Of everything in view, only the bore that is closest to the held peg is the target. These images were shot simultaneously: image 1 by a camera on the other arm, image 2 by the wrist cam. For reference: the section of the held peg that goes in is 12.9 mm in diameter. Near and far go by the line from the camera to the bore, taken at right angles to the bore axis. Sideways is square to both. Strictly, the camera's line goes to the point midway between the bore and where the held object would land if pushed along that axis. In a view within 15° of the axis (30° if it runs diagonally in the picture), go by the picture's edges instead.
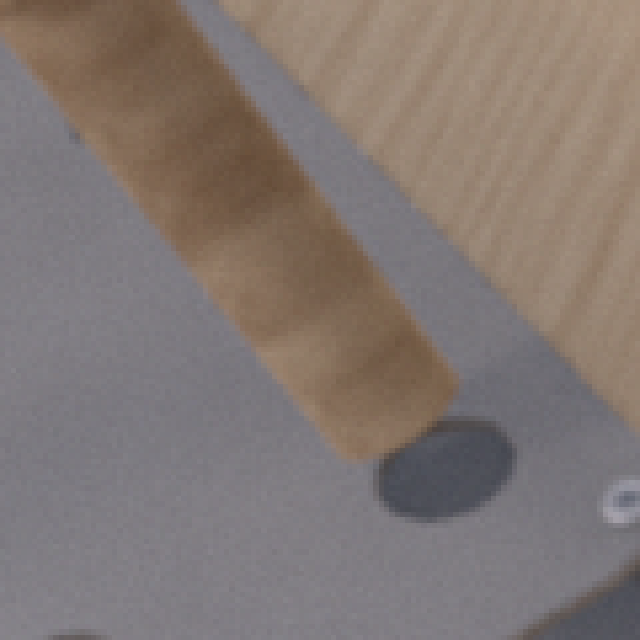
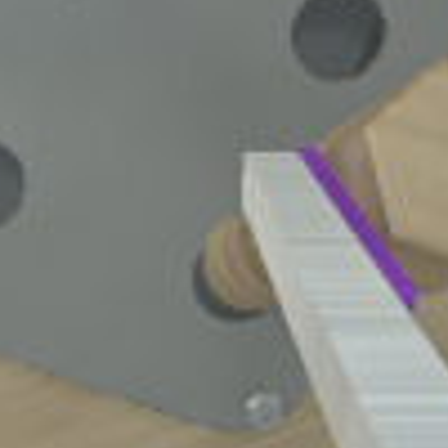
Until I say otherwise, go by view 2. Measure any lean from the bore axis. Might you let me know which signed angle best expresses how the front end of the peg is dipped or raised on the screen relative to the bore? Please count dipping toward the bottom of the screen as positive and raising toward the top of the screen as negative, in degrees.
+22°
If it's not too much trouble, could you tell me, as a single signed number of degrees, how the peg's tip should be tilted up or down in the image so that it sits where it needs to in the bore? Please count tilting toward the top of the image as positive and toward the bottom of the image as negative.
+22°
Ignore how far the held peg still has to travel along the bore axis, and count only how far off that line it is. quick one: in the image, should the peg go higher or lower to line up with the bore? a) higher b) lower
b
